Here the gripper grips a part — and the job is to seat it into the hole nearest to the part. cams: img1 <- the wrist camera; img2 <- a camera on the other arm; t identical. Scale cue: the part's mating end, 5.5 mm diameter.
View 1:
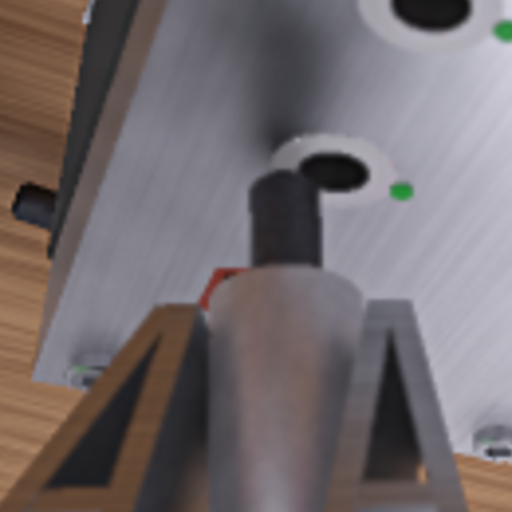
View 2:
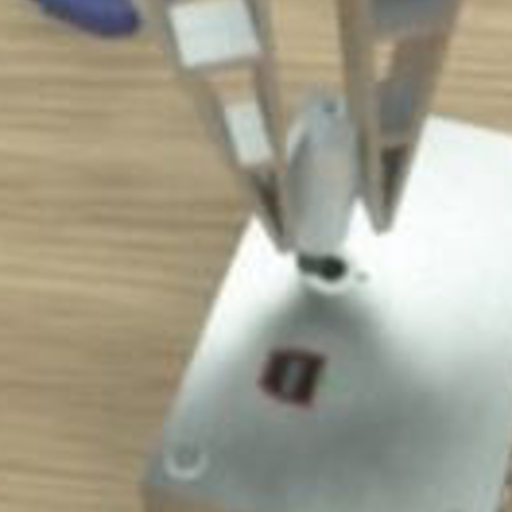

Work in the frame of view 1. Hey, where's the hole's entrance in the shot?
[334, 172]
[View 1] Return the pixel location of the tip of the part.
[284, 183]
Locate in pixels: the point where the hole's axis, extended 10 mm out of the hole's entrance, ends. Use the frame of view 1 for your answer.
[327, 278]
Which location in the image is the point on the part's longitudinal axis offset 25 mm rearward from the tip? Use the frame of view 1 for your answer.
[291, 474]
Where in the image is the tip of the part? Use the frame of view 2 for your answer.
[309, 264]
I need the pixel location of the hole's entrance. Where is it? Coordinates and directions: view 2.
[331, 268]
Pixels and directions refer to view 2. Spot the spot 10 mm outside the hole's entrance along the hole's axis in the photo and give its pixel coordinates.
[332, 234]
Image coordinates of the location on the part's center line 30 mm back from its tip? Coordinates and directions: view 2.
[328, 155]
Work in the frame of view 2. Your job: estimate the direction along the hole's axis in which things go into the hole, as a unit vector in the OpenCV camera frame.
[-0.10, 0.65, 0.75]
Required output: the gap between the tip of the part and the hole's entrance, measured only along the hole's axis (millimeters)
1.4 mm
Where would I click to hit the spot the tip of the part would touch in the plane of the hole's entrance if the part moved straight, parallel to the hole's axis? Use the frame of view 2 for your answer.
[309, 268]
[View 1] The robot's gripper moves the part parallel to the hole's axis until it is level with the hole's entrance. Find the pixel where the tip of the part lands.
[286, 168]
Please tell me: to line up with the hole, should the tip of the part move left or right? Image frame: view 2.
right
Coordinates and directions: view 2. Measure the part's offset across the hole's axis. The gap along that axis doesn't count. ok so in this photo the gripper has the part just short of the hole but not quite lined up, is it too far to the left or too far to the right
too far to the left
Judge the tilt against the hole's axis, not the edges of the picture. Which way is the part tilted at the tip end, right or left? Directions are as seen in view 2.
Left
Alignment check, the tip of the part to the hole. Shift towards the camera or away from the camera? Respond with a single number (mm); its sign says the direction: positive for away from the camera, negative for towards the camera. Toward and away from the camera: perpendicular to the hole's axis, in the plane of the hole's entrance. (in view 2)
0.1
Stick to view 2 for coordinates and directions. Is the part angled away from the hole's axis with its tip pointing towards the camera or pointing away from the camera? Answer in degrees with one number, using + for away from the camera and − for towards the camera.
1
